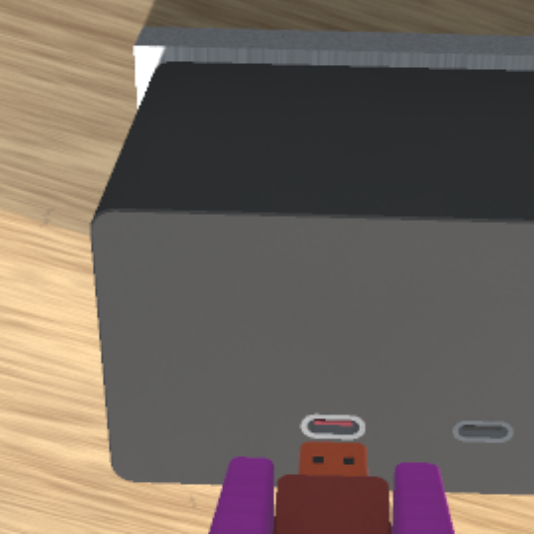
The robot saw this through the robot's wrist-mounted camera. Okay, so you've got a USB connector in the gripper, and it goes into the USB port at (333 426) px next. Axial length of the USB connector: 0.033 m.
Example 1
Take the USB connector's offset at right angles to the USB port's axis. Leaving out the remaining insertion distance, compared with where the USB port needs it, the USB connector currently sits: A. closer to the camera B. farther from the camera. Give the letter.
A
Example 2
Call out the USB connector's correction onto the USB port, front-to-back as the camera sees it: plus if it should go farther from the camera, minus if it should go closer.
+36.5 mm
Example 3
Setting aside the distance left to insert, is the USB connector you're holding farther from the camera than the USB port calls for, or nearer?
Nearer
